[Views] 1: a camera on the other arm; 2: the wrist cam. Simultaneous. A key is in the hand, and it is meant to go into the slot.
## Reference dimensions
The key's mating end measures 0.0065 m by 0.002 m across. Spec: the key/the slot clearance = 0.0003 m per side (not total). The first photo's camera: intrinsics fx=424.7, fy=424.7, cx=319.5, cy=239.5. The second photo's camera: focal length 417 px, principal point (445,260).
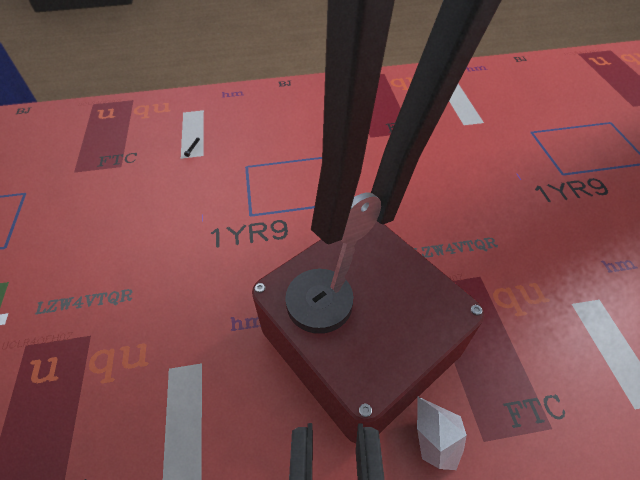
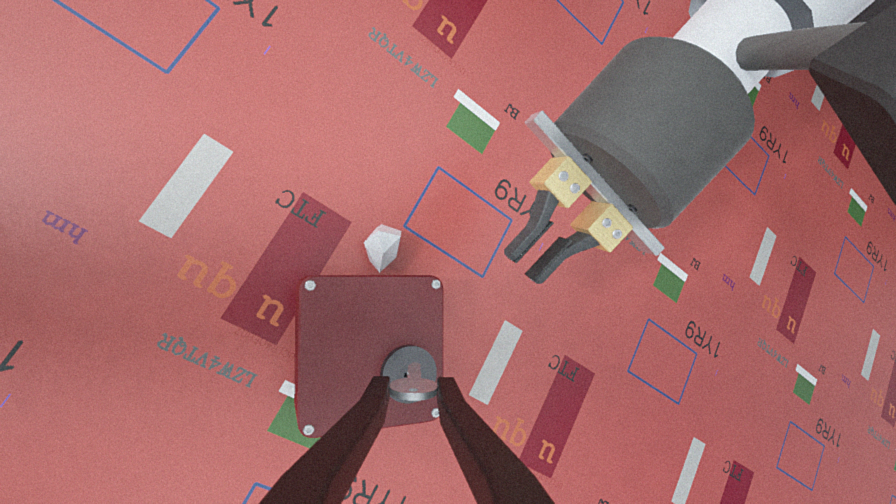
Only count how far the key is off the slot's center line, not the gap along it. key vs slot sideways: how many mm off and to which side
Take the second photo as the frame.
2.3 mm, left
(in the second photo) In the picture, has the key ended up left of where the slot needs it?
Yes
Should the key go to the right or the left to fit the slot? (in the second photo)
It should go to the right.
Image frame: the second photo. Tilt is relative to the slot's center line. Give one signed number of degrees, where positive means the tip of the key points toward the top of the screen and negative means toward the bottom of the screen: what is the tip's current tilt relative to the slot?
3
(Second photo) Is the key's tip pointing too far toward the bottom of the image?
No
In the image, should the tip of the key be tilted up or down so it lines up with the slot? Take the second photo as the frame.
down
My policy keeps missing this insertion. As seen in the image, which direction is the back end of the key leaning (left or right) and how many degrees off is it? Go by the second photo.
Left, 19 degrees
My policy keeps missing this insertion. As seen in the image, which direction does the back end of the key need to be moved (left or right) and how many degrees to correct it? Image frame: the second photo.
Right, 19 degrees
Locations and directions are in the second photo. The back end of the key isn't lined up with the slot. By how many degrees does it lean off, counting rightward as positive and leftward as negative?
-19°
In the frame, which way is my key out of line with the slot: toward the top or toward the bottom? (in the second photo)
top
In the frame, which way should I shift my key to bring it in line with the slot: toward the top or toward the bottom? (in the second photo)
bottom
